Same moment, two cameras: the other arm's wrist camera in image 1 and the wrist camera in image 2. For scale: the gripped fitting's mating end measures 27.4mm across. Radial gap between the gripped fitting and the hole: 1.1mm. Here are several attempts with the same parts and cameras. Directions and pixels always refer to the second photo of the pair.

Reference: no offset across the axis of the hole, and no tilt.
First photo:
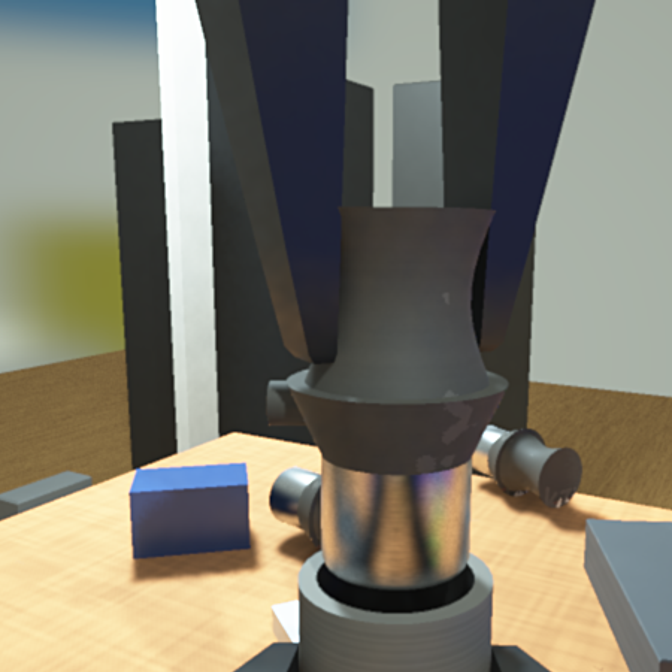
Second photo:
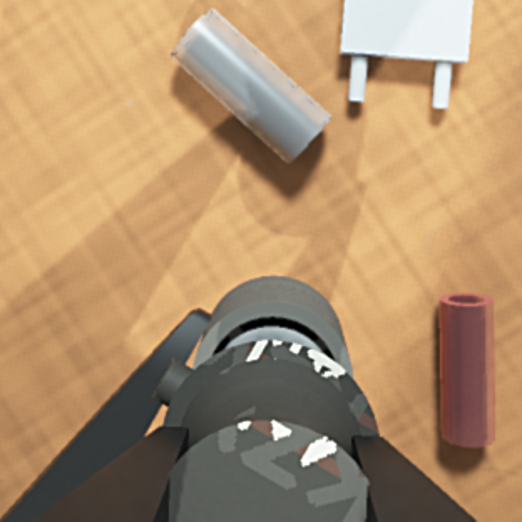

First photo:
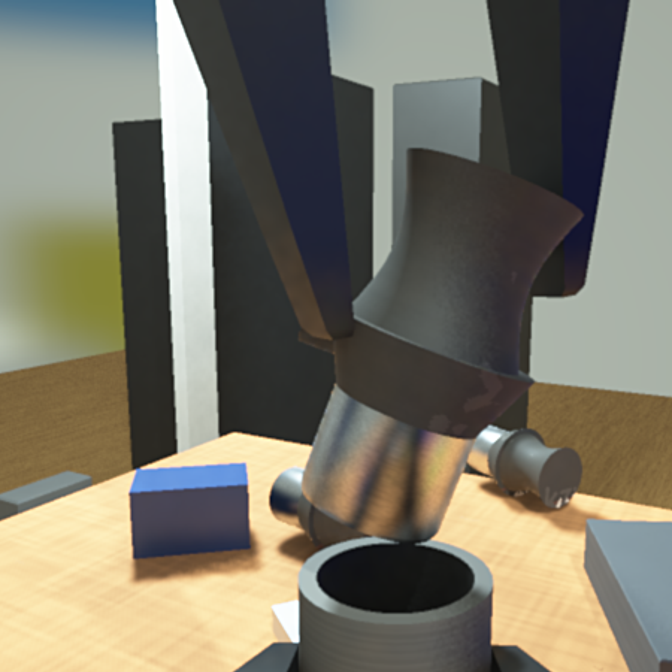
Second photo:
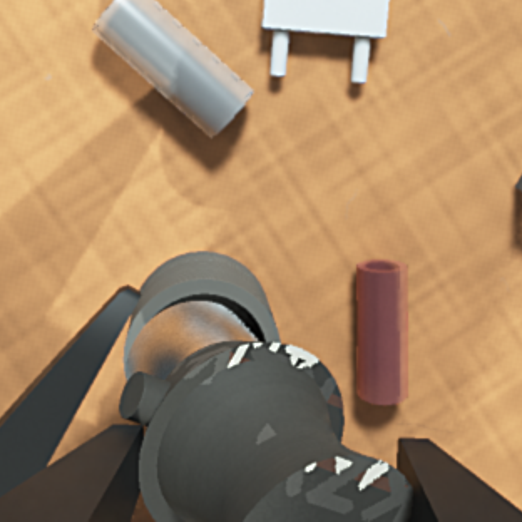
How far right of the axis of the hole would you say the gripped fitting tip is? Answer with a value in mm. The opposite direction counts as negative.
-3.6
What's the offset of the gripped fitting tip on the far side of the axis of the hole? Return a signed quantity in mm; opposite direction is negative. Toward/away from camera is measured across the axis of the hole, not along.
-4.2
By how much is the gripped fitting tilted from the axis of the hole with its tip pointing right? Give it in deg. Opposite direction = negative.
-18
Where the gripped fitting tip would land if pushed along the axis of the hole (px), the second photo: x=187, y=340

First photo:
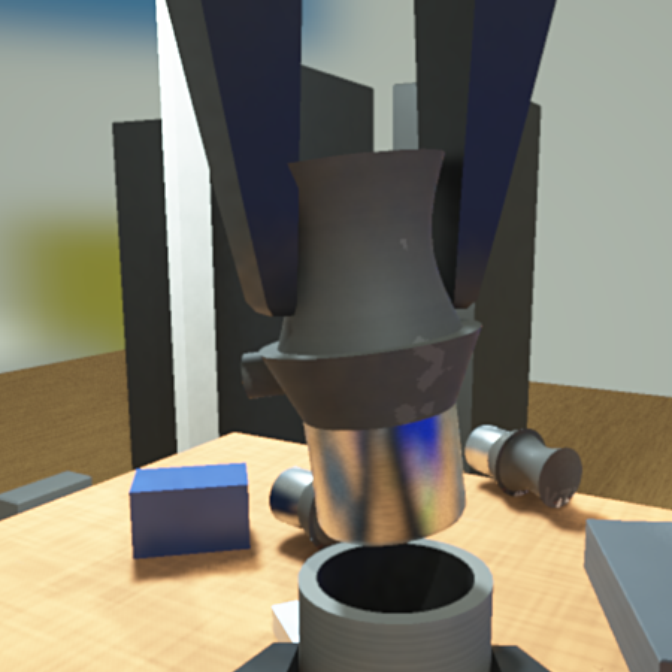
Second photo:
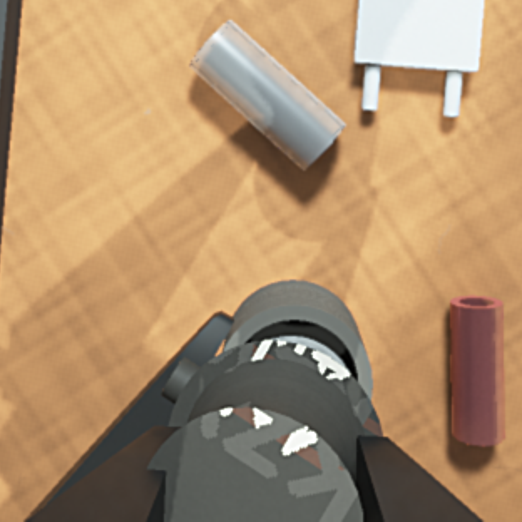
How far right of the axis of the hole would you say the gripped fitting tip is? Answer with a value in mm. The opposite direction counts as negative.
-0.3
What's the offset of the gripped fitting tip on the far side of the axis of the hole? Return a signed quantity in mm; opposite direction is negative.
-0.4
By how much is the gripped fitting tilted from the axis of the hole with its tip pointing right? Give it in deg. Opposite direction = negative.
7
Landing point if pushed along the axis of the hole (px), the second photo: x=293, y=381

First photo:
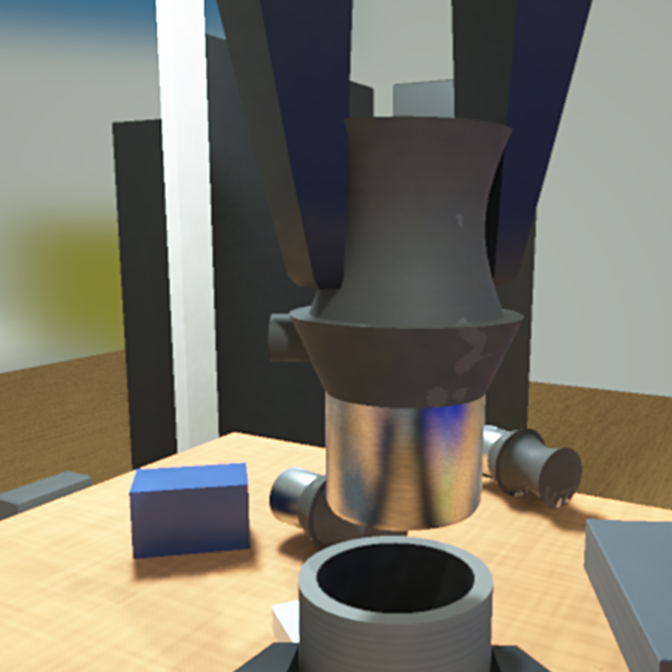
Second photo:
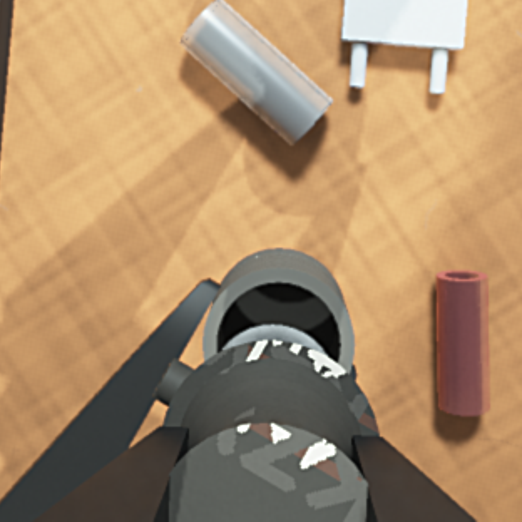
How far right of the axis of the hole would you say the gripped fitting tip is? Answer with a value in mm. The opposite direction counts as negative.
-1.0
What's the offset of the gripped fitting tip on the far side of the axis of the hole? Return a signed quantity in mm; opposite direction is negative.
4.6
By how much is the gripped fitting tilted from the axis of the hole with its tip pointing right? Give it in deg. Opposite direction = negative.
0
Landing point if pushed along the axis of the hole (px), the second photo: x=273, y=363

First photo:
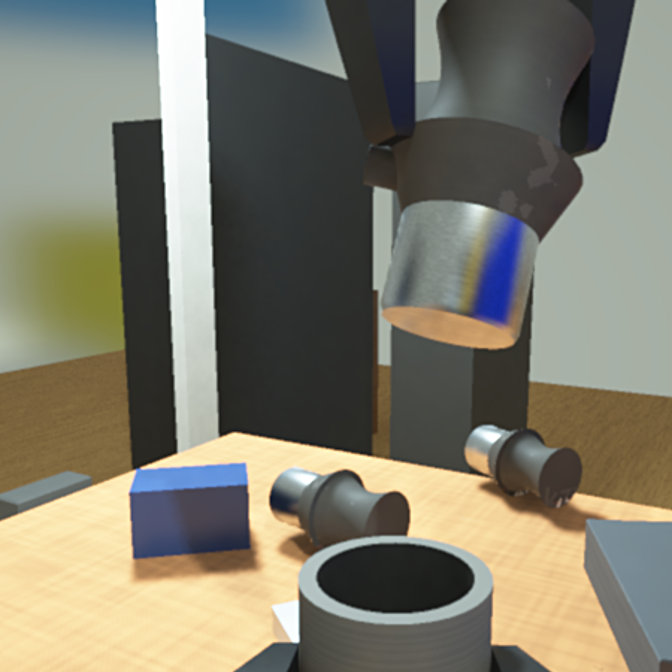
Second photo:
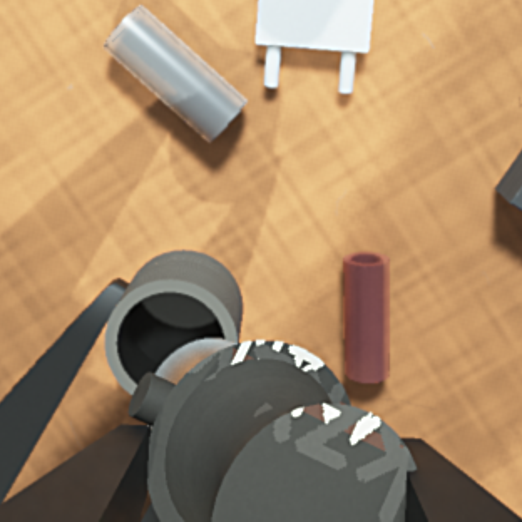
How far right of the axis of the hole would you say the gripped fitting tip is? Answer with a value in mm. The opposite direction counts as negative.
12.1
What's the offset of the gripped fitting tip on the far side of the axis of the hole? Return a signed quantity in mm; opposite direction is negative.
-9.1
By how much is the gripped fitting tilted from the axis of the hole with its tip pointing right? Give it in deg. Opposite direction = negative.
-17
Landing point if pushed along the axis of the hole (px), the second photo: x=223, y=325

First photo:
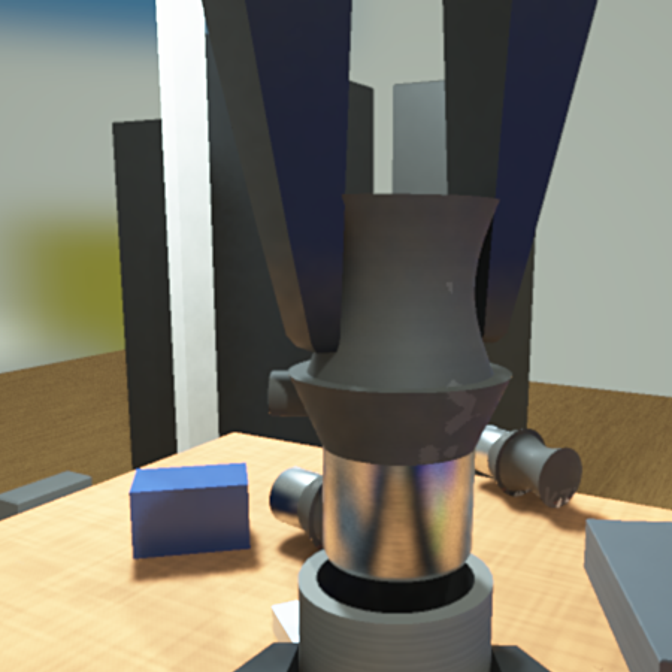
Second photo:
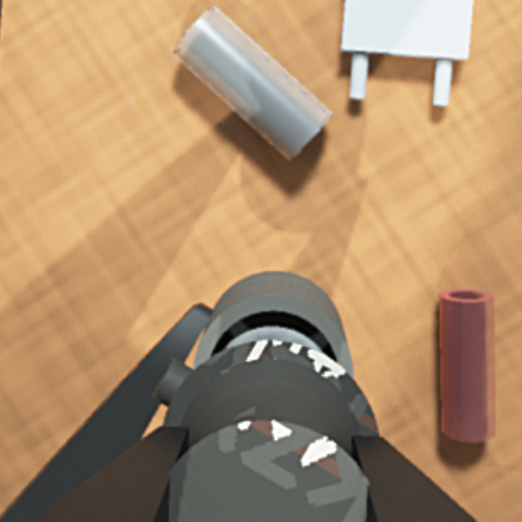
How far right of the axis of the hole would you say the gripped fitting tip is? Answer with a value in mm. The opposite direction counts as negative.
-0.1
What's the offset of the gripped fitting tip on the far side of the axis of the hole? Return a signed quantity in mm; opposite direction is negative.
0.9
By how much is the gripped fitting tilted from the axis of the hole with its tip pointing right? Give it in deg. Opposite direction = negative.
0
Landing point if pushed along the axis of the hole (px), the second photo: x=272, y=380
